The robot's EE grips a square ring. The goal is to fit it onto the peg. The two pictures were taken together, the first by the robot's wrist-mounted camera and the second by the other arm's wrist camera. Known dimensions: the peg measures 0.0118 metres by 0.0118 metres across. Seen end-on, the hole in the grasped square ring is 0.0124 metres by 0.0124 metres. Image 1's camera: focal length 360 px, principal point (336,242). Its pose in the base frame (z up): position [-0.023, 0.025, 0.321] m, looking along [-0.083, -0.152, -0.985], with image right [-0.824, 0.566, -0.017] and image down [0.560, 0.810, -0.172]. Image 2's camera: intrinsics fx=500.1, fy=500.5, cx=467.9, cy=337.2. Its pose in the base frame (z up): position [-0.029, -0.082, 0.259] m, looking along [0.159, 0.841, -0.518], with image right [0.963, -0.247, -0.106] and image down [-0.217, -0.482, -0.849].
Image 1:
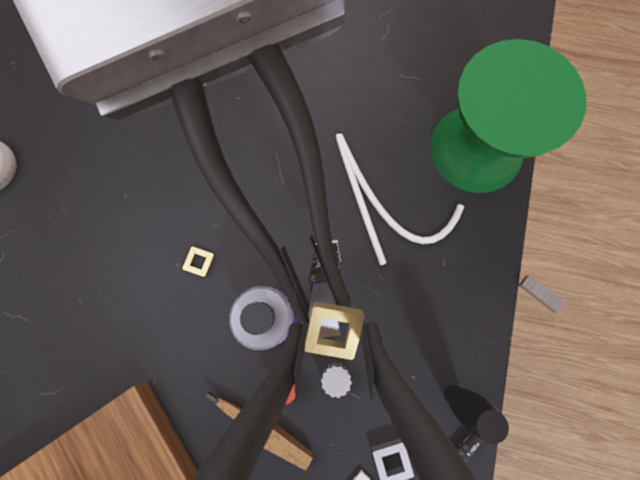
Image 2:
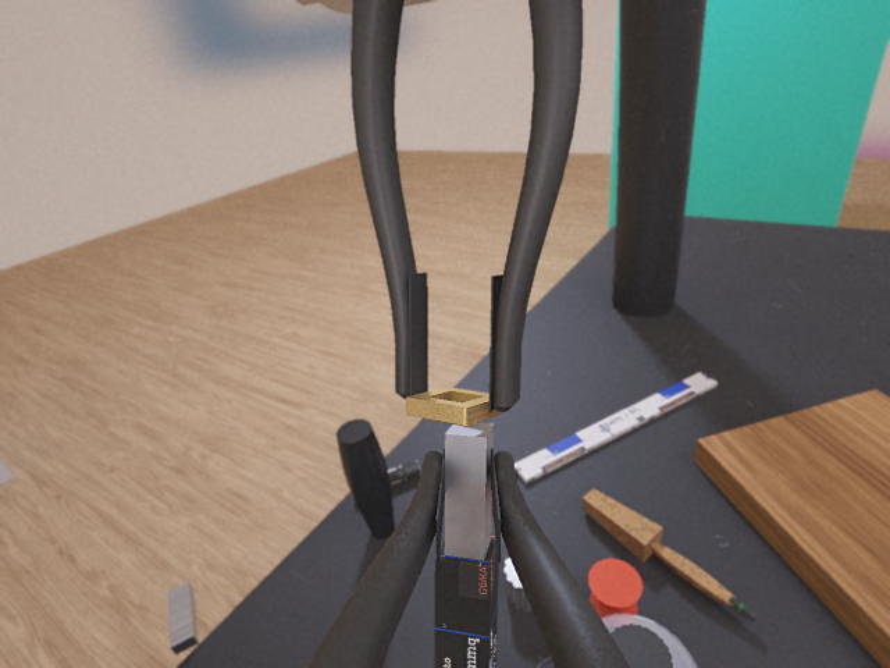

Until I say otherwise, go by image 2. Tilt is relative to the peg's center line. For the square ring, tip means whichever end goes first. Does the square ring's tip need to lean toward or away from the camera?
It needs to lean away from the camera.
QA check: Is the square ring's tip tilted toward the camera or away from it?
The tip is tilted 4° toward the camera.
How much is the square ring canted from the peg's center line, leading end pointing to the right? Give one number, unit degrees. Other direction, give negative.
-1
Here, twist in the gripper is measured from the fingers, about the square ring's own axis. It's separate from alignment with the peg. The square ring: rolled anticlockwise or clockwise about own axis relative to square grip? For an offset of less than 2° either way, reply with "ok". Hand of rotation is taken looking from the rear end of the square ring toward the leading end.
Clockwise
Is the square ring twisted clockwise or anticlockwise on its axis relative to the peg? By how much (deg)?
Clockwise, 21°
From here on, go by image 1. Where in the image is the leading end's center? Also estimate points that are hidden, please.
(333,327)
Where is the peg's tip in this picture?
(324,324)
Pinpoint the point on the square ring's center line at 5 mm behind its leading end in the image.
(334,333)
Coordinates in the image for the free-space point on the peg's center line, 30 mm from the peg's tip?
(322,363)
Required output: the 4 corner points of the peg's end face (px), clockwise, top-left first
(308,314), (335,310), (339,335), (313,339)
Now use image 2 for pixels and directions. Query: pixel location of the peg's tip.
(470,428)
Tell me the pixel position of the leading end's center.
(455,413)
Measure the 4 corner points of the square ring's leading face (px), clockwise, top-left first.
(404,414), (447,402), (505,412), (466,427)
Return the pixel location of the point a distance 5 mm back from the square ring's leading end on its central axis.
(456,396)
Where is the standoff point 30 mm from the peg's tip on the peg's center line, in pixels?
(471,326)
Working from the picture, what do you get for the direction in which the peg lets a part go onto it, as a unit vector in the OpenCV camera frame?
[-0.01, 0.99, 0.16]
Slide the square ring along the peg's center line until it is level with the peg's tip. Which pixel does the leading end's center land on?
(455,428)
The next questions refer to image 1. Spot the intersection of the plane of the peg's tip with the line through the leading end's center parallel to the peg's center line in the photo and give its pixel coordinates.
(333,322)
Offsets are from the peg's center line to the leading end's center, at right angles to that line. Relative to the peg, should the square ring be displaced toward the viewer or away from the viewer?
Away from the viewer
